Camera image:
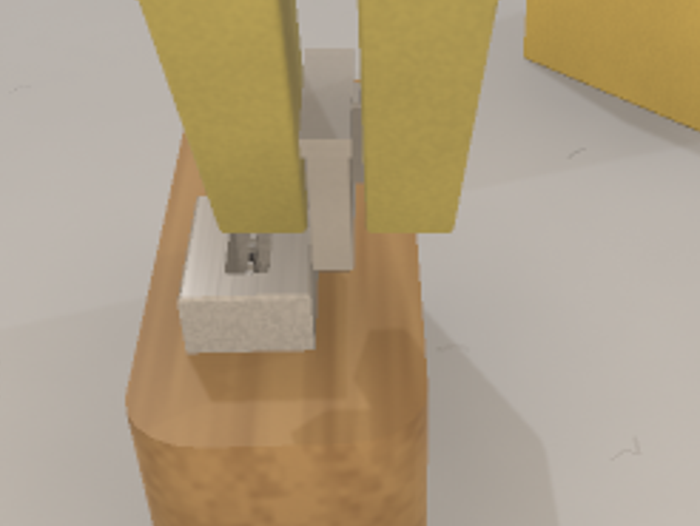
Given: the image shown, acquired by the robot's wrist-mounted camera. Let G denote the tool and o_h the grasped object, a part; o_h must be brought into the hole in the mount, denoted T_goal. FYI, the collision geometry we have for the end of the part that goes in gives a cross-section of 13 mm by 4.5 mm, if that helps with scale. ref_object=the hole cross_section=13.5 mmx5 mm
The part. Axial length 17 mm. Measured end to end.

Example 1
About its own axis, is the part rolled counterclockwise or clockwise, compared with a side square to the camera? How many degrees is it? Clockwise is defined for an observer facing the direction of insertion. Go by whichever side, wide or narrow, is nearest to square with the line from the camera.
Clockwise, 4 degrees
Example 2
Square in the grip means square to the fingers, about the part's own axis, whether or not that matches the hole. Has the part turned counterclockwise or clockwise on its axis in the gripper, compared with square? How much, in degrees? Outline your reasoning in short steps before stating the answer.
Across its leading end, its midline runs from [314, 232] to [354, 232]
Square in the fingers, that would run from [314, 232] to [354, 232]
So it's rolled about 0°
Answer: 0 degrees
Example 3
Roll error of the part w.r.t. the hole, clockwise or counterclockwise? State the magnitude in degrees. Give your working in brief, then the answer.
Across its leading end, its midline runs from [314, 232] to [354, 232]
Matched to the hole, that would run from [314, 232] to [354, 231]
So it's rolled about 1° clockwise
Answer: Clockwise, 1 degree
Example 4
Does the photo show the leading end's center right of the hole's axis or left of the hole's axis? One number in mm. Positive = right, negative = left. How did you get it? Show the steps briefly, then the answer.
Leading end at [334, 232], hole at [250, 242]
Gap along the axis ≈ 1.4 mm
Pushed straight in, it lands at [335, 243]
Its miss has a component of 84.9 px right
Scale that way ≈ 8.82 px/mm
Offset = 84.9 / 8.82 = 9.6 mm
Answer: 9.6
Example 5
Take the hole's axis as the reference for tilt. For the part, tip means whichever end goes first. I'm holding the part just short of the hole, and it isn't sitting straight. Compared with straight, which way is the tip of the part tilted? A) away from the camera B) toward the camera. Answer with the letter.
A
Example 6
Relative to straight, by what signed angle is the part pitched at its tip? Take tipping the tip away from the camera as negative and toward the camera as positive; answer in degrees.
-11°
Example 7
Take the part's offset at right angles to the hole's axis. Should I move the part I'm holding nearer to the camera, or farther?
I should move it farther.
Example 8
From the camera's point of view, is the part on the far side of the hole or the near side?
The near side
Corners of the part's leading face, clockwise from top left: [316, 193], [355, 193], [353, 272], [312, 272]
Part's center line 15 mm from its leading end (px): [328, 111]
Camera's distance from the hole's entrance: 13.7 cm
